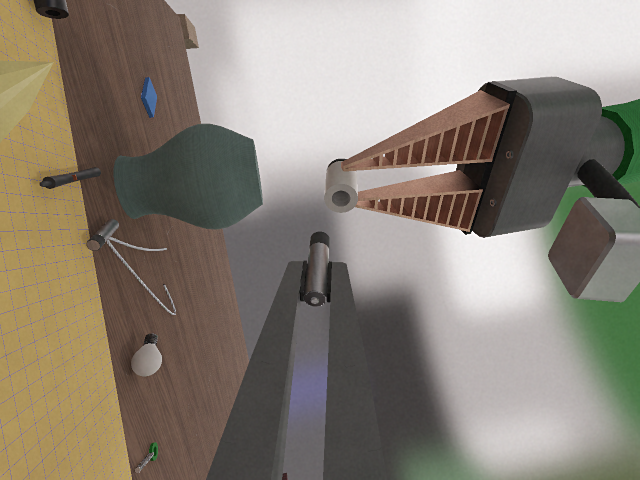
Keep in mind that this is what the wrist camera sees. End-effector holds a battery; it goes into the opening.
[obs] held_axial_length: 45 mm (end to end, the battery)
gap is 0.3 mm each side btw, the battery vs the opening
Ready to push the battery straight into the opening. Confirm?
No. Move the battery 10.7 mm to the right and 9.5 mm nearer to the camera. Then guide it straight in.
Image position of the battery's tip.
(320, 238)
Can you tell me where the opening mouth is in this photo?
(341, 198)
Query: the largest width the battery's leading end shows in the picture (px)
18 px
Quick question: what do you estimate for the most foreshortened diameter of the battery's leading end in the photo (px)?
14 px
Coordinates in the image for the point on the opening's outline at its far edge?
(340, 206)
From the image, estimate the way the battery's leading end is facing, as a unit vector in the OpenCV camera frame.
[0.05, -0.62, 0.78]
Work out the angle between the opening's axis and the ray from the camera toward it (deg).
32 degrees
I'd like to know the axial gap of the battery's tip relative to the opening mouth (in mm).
26.9 mm
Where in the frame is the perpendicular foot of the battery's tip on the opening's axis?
(340, 225)
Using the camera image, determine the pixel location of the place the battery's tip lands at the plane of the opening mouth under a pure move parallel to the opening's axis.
(322, 211)
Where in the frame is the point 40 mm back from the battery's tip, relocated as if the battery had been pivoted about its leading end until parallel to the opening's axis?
(315, 292)
